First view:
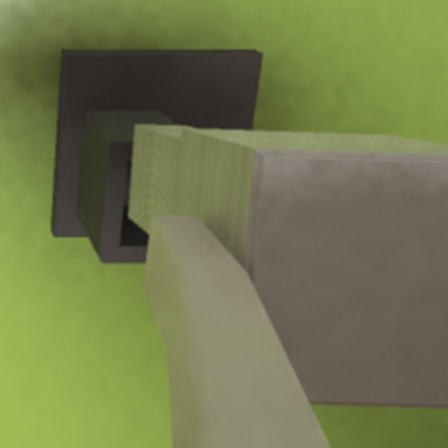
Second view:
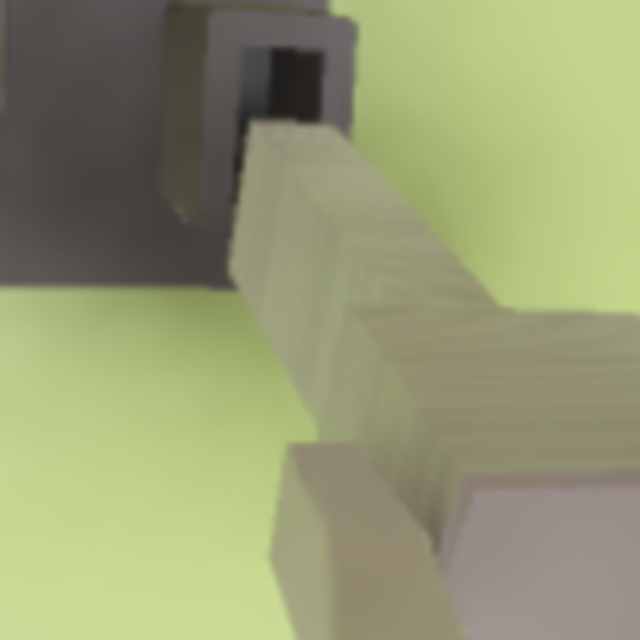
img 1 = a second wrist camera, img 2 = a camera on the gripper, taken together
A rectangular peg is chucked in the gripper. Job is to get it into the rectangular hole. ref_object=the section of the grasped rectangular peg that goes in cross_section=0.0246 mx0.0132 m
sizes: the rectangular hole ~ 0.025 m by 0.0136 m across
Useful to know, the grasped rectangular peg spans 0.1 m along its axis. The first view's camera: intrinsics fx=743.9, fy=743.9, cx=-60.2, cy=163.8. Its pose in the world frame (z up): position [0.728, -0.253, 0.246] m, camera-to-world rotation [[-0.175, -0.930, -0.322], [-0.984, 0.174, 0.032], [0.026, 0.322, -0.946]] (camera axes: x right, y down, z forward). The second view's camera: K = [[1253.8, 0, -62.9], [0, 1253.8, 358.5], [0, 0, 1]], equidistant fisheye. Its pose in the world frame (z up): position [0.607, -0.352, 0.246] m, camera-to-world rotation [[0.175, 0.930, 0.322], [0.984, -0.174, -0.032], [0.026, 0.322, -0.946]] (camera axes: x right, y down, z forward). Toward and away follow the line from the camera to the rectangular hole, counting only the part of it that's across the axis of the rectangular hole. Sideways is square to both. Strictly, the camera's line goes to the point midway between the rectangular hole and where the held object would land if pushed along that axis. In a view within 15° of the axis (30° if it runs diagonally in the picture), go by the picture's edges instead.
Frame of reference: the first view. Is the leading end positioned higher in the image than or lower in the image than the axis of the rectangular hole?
higher

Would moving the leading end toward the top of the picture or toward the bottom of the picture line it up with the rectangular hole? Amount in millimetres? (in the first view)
10.3 mm down

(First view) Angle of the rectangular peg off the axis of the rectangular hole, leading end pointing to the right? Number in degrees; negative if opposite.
1.3

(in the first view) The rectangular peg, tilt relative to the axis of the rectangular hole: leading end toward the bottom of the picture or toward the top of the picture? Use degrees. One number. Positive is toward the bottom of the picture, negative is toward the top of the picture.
10.9

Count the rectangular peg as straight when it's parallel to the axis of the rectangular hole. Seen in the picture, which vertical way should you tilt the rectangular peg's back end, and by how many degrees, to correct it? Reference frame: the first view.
Down, 10.9°

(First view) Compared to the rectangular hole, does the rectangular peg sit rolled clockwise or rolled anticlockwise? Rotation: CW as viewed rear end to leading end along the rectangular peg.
clockwise

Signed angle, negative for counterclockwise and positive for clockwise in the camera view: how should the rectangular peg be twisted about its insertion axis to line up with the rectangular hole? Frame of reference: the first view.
-1.5°

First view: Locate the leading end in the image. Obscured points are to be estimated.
(155, 171)

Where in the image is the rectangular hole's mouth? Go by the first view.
(148, 204)

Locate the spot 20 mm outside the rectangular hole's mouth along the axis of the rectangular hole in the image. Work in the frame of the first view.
(171, 234)

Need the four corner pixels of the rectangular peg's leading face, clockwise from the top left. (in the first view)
(137, 128), (179, 129), (173, 213), (131, 212)

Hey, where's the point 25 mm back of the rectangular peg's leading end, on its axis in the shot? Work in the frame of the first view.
(186, 187)

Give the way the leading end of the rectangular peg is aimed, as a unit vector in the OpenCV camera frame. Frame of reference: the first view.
[0.00, -0.14, 0.99]

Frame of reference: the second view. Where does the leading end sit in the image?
(278, 196)

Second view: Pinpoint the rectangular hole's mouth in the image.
(279, 127)

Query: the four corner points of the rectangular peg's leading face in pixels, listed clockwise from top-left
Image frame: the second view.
(254, 125), (323, 129), (299, 263), (233, 261)

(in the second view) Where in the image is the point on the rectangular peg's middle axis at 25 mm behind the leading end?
(330, 266)

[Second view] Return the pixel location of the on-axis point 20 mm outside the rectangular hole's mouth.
(319, 149)

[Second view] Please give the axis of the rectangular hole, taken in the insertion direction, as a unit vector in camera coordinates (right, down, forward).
[-0.03, -0.32, 0.95]

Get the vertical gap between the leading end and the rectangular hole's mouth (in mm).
2.4

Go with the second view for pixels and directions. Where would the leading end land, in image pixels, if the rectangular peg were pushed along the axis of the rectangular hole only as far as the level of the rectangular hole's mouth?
(273, 193)

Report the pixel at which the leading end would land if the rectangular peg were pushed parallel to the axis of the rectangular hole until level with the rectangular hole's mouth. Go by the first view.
(152, 168)

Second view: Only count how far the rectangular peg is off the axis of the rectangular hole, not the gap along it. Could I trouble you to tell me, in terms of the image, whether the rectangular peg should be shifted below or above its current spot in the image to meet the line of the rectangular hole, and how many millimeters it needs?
Above, 9.2 mm

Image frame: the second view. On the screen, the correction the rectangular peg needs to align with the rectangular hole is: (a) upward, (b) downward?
(a) upward
